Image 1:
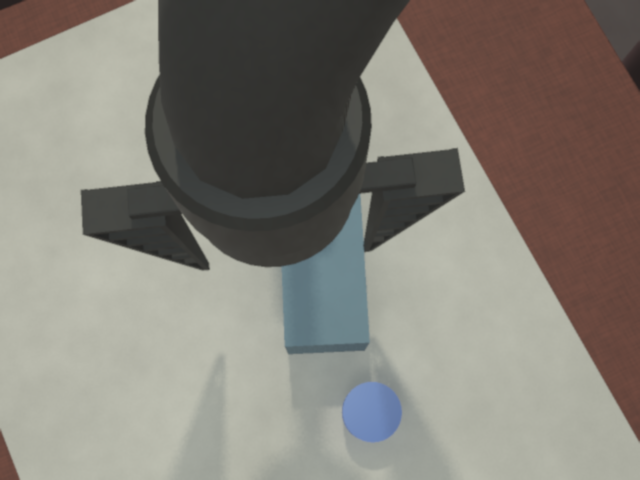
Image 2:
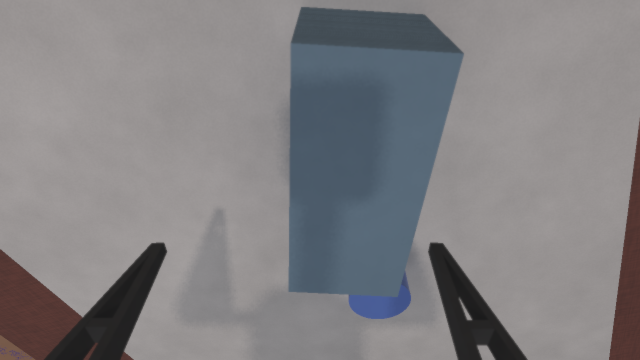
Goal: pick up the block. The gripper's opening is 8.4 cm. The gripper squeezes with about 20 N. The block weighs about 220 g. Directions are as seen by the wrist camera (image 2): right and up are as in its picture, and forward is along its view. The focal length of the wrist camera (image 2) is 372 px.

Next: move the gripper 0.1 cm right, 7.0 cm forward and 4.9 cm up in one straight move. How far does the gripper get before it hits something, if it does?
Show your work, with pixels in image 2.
Path of the gripper's tip: (296, 247) to (307, 124)
Height above the table: 6.9 cm to -1.7 cm
After 1.9 cm, a finger hits the block at (420, 213).
Answer: About 1.9 cm

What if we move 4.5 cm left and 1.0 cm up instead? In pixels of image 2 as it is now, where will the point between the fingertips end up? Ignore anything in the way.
(155, 216)

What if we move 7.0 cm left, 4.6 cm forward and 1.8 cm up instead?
(144, 186)

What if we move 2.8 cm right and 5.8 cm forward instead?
(362, 225)

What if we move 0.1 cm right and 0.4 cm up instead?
(300, 236)

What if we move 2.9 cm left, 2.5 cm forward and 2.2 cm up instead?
(224, 179)

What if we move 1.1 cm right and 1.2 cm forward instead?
(329, 241)

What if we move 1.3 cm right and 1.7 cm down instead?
(335, 300)
